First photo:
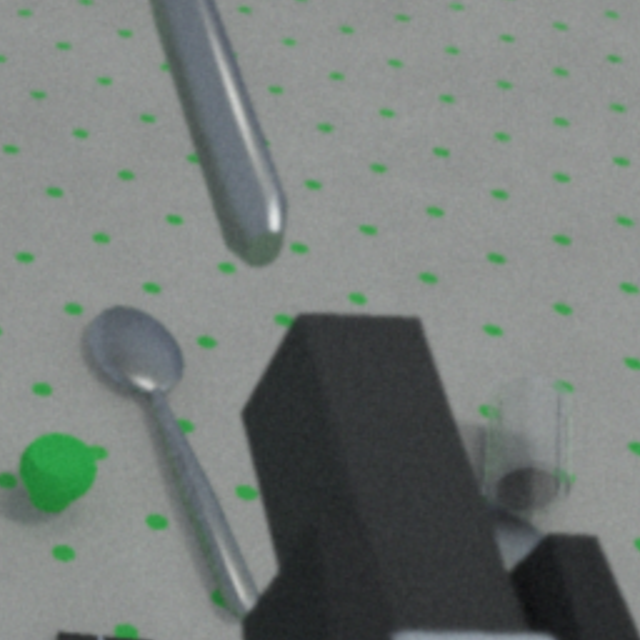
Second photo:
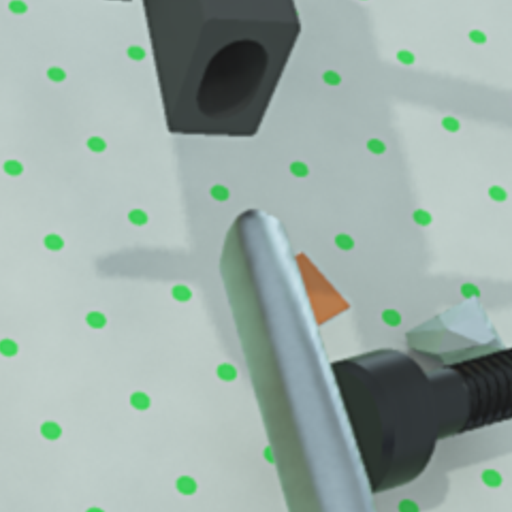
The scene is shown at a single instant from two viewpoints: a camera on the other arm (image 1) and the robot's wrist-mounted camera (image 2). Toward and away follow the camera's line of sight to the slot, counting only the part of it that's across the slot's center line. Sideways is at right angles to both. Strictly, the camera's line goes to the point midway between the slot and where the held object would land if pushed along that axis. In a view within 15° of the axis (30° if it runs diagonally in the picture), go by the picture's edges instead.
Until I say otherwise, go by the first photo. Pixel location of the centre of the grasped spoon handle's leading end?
(264, 249)
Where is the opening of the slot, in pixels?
(326, 369)
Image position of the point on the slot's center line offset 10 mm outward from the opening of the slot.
(305, 296)
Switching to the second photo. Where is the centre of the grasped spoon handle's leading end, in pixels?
(245, 227)
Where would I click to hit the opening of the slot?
(231, 80)
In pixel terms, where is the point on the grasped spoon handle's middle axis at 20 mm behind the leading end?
(281, 345)
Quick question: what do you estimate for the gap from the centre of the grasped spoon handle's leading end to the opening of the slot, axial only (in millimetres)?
22
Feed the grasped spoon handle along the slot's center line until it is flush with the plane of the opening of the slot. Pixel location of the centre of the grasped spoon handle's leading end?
(219, 114)
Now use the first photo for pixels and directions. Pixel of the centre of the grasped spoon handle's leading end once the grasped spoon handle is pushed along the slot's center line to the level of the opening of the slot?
(306, 400)
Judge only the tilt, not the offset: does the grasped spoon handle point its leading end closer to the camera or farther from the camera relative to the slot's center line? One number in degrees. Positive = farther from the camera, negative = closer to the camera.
2
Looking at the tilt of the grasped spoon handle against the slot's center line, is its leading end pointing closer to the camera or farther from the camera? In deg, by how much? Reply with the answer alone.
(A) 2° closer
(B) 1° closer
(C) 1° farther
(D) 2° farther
D
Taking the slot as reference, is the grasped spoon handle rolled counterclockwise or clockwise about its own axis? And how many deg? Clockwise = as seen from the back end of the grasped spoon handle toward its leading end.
11° clockwise
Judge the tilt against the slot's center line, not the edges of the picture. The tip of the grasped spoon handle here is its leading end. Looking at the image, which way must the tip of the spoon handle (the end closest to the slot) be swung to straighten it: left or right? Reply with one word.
left
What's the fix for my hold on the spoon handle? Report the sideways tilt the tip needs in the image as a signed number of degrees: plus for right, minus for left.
-2°
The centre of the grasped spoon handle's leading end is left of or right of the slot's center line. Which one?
left
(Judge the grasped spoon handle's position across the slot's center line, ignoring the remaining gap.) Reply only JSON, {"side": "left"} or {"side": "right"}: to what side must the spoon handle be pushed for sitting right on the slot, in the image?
{"side": "right"}
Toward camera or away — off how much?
4 mm away from the camera.
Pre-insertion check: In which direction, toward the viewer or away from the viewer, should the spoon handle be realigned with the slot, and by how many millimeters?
Toward the viewer, 4 mm
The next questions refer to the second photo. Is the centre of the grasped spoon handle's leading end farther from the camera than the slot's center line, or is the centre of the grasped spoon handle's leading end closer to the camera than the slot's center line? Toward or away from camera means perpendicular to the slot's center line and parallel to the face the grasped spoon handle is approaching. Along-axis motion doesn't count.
farther
